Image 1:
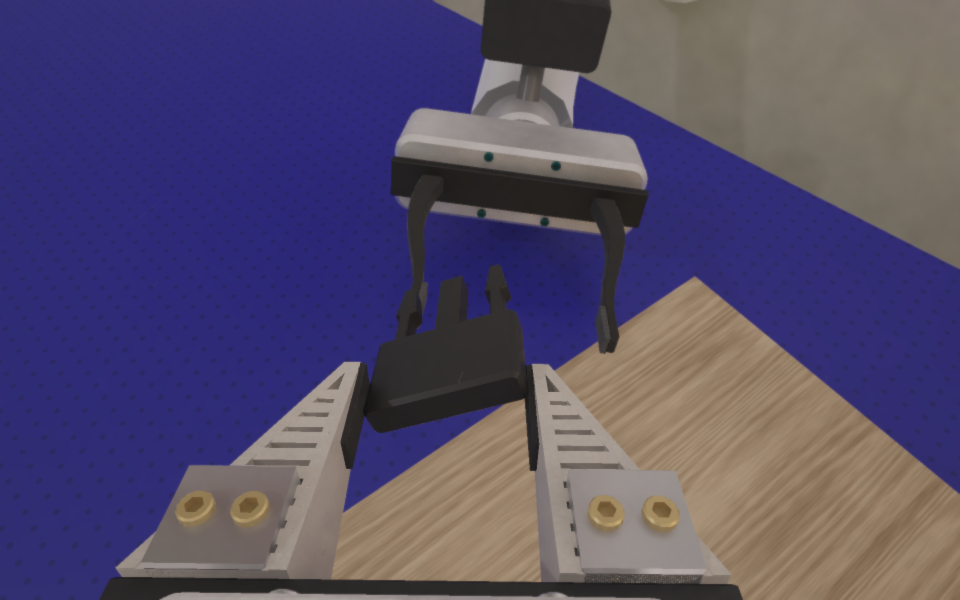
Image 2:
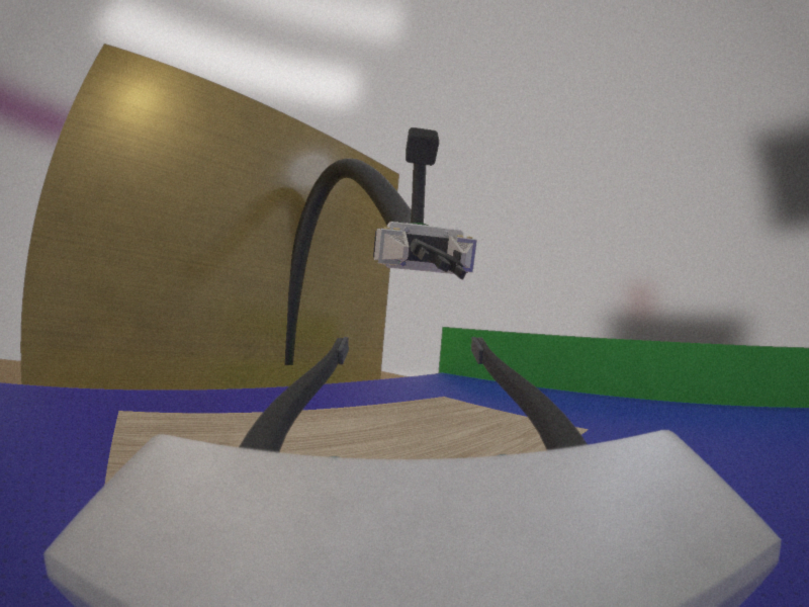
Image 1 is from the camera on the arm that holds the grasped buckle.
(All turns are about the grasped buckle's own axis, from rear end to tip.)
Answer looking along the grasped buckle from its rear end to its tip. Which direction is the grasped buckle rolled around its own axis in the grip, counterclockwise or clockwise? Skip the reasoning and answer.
Counterclockwise

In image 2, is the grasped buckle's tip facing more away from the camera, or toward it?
Toward

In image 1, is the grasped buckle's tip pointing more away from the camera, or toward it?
Away

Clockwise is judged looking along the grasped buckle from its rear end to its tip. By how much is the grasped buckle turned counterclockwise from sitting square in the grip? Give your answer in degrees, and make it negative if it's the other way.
18.8
